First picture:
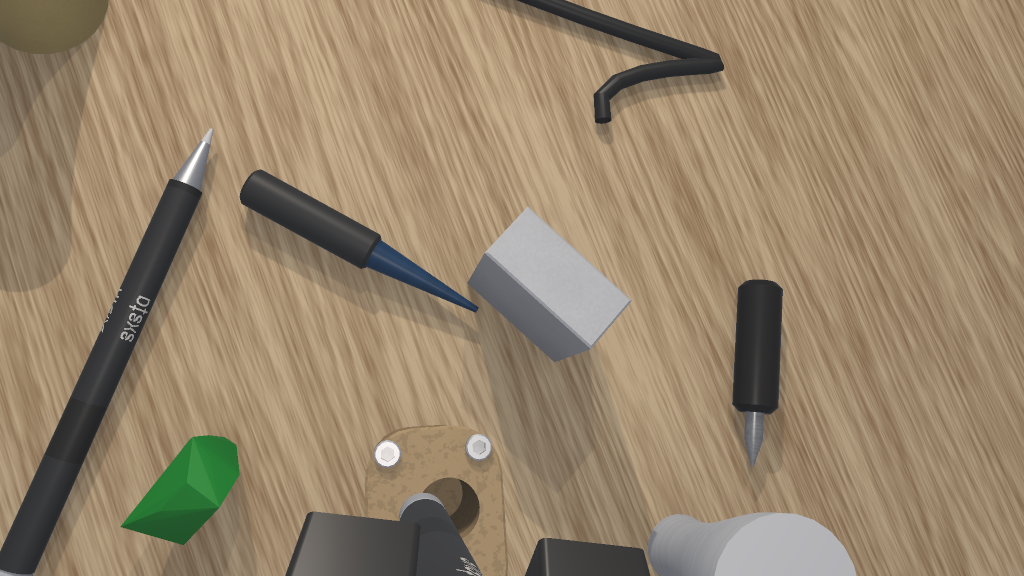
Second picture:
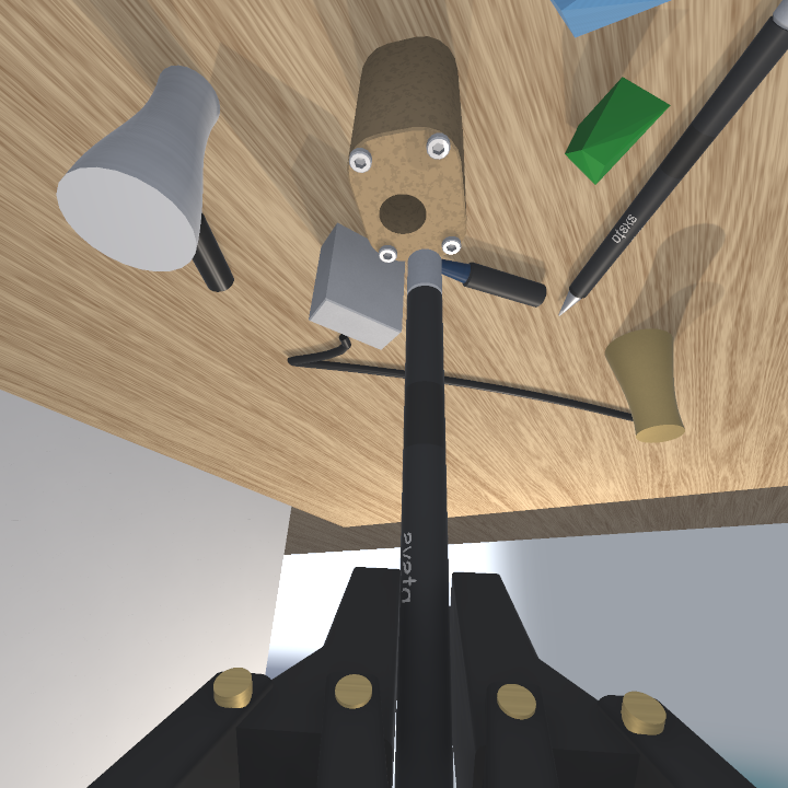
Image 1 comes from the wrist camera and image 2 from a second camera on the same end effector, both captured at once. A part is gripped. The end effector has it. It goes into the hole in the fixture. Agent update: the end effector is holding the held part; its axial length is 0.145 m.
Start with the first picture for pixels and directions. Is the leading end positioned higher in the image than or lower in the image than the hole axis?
higher

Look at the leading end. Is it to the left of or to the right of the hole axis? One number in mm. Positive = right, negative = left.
-7.0

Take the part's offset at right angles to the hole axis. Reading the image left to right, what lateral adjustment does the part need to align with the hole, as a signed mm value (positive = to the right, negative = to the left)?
+7.0 mm

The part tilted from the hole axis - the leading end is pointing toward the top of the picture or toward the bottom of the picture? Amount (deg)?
down, 0.1°
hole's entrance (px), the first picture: (448, 509)
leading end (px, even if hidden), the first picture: (422, 516)
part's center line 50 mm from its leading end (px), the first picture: (433, 556)
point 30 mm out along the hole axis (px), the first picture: (460, 526)
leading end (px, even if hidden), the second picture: (424, 259)
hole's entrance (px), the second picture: (402, 214)
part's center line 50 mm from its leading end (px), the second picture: (424, 413)
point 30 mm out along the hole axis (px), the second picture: (398, 288)
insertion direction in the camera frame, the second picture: [0.05, -0.88, 0.48]
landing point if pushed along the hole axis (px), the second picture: (425, 215)
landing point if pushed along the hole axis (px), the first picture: (418, 506)

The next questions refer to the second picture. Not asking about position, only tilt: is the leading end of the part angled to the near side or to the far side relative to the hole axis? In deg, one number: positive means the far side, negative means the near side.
0.0
